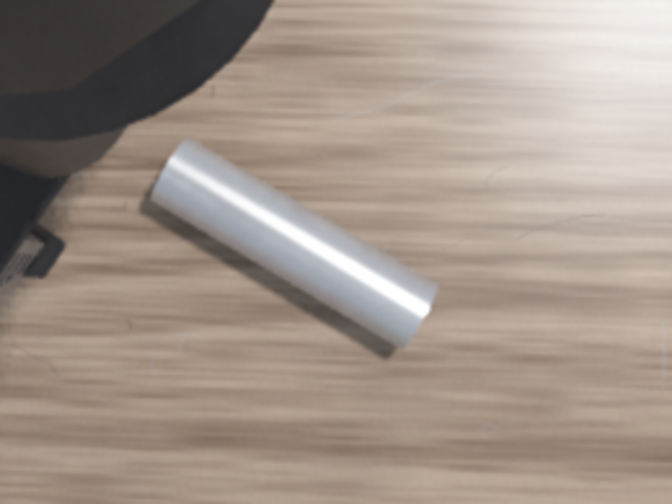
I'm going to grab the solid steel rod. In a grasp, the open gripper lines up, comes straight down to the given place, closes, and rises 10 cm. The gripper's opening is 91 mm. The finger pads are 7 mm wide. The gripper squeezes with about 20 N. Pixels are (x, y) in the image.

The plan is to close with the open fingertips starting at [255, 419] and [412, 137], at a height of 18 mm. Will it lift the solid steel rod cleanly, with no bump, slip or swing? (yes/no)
no
